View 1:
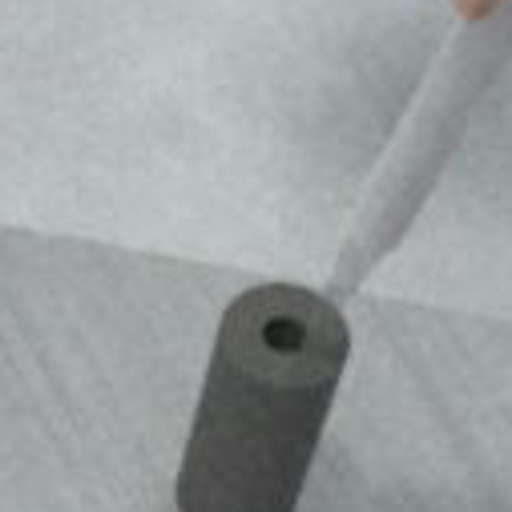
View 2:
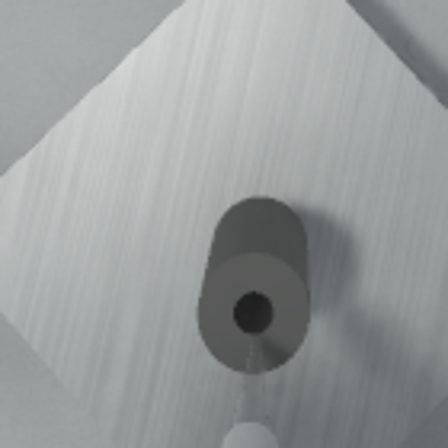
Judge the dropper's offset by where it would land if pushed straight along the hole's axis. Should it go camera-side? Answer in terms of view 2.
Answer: Yes.

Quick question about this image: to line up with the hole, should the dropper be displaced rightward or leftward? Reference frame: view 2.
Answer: It should be displaced leftward.

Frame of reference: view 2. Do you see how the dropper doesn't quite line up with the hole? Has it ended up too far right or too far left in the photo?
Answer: It's ended up too far right.

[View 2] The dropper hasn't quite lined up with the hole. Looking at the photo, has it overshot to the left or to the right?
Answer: It has overshot to the right.

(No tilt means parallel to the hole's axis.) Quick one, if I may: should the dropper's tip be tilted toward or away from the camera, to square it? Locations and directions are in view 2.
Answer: Away
